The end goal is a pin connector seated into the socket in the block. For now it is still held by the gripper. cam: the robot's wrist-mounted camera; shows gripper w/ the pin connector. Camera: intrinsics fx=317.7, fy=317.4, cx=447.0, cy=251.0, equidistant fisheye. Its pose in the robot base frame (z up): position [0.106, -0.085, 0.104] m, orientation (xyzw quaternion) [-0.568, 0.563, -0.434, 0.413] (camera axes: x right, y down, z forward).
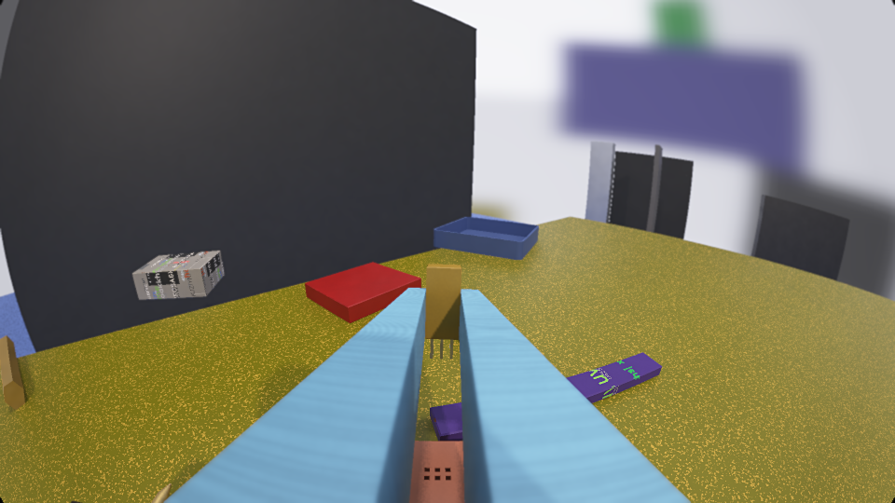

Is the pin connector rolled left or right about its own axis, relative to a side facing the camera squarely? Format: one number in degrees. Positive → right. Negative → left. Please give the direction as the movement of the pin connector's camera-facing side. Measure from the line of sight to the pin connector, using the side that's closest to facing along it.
0
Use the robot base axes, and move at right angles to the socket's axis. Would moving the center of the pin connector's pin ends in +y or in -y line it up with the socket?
+y
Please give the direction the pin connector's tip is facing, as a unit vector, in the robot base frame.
[-0.20, 0.01, -0.98]
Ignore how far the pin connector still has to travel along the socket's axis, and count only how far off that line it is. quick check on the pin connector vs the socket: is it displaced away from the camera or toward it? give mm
away from the camera, 32 mm
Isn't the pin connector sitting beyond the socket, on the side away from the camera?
Yes
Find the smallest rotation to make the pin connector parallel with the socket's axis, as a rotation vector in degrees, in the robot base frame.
[-1, -11, 0]
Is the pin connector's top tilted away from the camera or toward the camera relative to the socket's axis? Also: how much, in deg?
11° away
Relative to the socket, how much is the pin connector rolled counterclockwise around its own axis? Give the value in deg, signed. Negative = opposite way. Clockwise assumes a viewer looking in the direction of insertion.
-2
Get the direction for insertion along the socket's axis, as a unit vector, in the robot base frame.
[0.00, 0.00, -1.00]
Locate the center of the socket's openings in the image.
(437, 473)
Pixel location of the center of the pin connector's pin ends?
(441, 356)
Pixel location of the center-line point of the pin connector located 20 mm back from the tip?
(443, 303)
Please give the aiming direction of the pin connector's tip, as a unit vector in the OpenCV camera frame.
[-0.03, 1.00, 0.09]
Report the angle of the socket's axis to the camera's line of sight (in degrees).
34
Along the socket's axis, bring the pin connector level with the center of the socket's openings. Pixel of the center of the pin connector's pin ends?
(440, 410)
